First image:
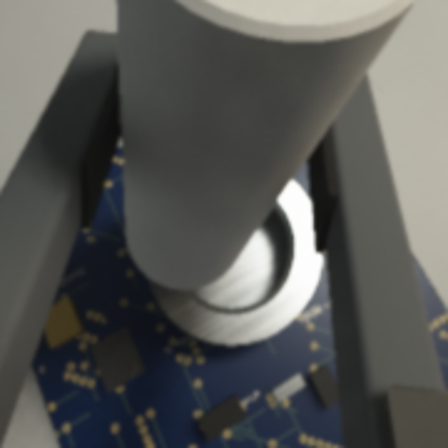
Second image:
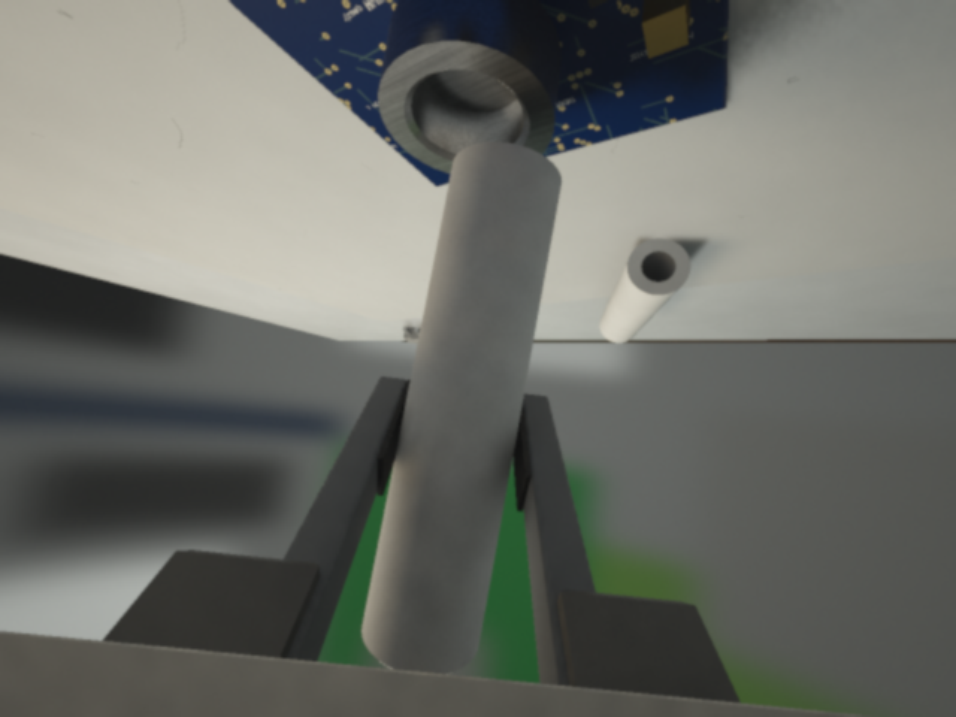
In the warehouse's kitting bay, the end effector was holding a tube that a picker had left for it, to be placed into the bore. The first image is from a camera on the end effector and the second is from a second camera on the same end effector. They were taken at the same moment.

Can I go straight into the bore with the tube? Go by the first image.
Not yet. Swing the tube's back end 4° left and 4° down in the image, pivoting on its tip. Move the tube 10.2 mm right and 2.0 mm down in the image. Then guide it straight in.
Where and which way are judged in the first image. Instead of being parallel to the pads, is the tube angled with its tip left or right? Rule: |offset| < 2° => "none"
left
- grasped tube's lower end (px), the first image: [187, 224]
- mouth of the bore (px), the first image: [233, 244]
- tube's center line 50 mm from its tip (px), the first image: [212, 137]
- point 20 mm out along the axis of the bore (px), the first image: [239, 228]
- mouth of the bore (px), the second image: [466, 124]
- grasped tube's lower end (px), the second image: [506, 177]
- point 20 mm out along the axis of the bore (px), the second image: [455, 208]
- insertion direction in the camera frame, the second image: [0.12, -0.99, 0.12]
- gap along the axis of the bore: 10.6 mm
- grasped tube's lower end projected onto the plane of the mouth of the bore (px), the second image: [511, 134]
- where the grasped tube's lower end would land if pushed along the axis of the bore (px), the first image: [187, 233]
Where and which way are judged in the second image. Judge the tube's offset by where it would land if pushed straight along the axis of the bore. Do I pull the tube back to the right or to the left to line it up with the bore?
left
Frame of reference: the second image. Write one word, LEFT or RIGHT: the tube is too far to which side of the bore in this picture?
RIGHT
